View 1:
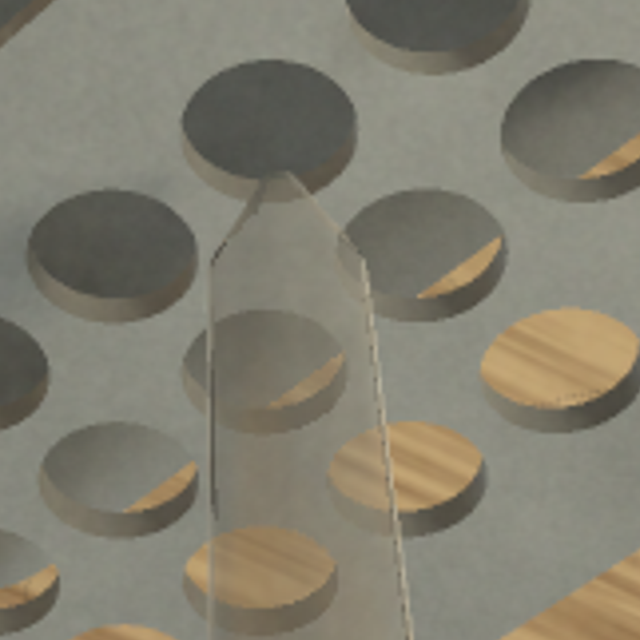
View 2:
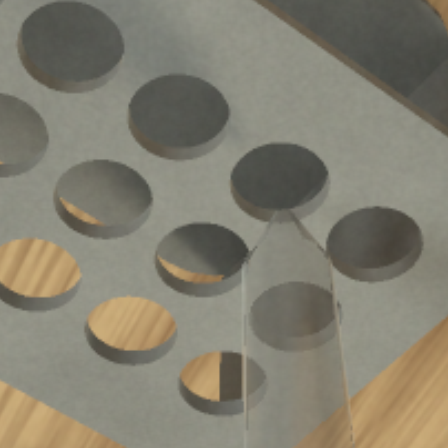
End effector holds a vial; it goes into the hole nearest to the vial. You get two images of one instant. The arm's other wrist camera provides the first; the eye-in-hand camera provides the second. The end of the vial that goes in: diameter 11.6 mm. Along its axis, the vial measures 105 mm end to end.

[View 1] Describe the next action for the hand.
It's lined up and straight, so guide it straight in.
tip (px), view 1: (279, 185)
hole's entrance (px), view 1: (269, 133)
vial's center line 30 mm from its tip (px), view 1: (302, 511)
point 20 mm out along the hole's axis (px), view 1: (280, 317)
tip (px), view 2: (283, 217)
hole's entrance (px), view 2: (279, 183)
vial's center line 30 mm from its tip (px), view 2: (296, 399)
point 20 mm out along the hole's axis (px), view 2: (286, 286)
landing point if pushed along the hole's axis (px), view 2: (281, 186)
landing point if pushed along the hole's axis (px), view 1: (276, 130)
